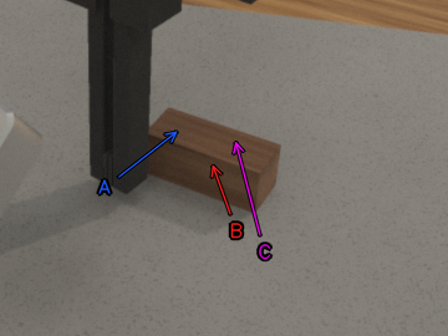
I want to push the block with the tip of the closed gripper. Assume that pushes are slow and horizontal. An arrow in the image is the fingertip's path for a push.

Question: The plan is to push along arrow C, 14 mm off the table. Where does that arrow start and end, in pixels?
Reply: From [260, 235] to [236, 142]

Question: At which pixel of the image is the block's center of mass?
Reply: [210, 158]

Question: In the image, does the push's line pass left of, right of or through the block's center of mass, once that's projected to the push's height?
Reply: Right of it

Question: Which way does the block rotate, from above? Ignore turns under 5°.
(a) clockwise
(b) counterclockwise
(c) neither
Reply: b
